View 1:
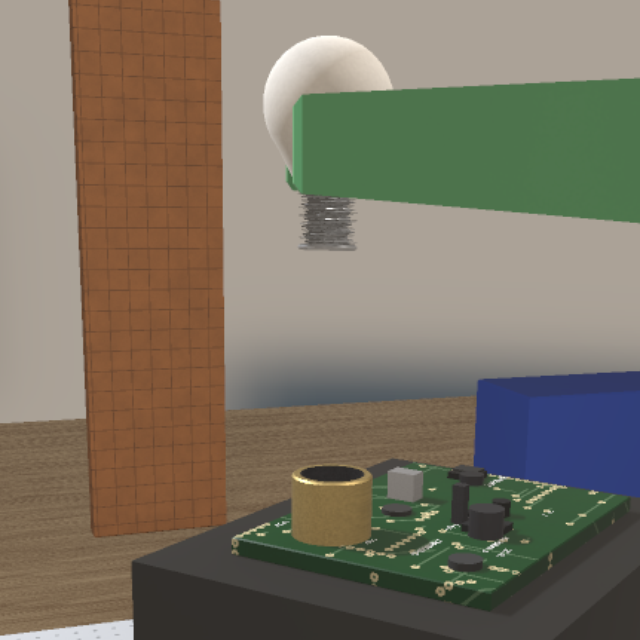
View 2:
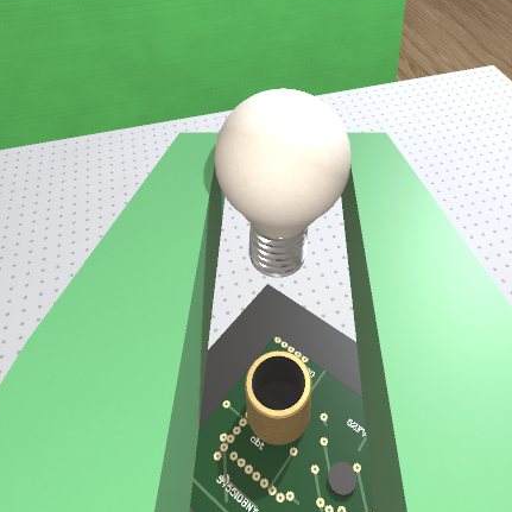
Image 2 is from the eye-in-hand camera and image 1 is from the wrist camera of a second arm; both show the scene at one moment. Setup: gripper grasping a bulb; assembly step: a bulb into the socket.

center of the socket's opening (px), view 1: (332, 473)
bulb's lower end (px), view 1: (327, 249)
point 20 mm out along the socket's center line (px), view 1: (333, 377)
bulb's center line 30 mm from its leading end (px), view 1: (329, 88)
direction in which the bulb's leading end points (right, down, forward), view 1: [-0.02, 0.98, 0.22]
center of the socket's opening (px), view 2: (278, 382)
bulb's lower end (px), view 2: (277, 254)
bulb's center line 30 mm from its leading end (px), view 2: (283, 143)
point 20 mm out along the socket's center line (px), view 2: (277, 333)
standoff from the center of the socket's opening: 45 mm
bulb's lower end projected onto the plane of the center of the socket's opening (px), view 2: (278, 375)
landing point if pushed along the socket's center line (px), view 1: (324, 473)

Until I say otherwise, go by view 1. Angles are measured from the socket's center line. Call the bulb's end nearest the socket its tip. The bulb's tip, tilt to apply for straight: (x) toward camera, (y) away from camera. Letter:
y

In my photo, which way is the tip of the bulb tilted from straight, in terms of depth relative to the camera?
Toward the camera

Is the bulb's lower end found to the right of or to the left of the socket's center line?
left

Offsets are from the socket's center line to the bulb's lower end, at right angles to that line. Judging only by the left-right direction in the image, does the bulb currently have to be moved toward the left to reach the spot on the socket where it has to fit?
No
